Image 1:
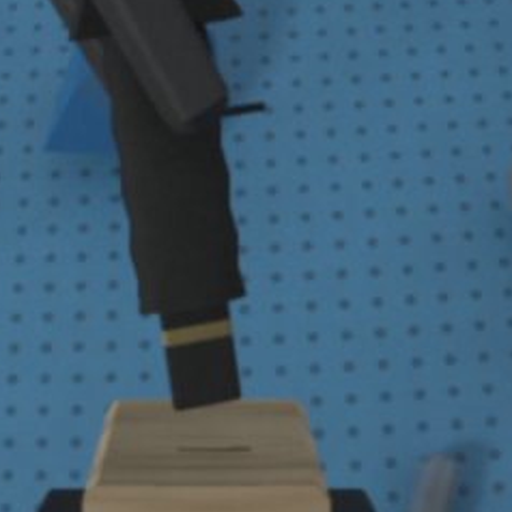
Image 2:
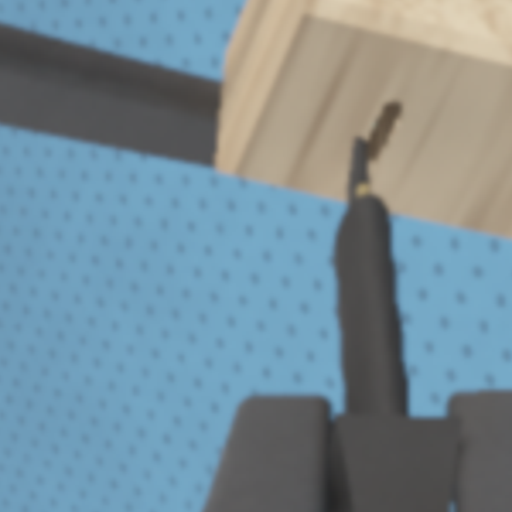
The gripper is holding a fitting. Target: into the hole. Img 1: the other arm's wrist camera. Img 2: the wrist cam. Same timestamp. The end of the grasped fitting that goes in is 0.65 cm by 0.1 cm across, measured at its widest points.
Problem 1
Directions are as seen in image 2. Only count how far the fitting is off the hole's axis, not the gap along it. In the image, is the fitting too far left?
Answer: Yes

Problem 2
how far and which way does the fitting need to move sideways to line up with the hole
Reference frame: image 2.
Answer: 2 mm right

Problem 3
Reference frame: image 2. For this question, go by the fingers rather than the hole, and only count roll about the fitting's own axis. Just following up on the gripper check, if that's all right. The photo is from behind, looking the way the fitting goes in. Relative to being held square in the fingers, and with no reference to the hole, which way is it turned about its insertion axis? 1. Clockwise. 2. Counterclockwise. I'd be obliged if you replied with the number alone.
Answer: 1

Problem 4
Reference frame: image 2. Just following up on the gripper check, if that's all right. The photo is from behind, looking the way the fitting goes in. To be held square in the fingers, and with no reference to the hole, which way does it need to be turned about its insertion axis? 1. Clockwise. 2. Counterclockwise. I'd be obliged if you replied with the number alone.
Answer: 2

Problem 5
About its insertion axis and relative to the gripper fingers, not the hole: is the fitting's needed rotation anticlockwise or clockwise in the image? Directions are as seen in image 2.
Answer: anticlockwise

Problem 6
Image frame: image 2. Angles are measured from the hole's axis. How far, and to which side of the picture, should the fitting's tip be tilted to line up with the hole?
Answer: 3° to the right

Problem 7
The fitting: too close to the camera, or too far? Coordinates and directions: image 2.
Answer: Too close

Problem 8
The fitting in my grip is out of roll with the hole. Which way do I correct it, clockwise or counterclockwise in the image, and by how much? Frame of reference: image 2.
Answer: Clockwise, by 12°.

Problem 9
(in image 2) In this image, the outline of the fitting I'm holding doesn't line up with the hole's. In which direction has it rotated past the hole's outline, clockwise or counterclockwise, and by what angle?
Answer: Counterclockwise, 12°.

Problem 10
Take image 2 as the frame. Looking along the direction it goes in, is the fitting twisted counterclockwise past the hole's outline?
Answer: Yes.

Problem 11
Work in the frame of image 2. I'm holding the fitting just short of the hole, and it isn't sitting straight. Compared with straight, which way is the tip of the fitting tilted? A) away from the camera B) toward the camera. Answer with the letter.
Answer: A
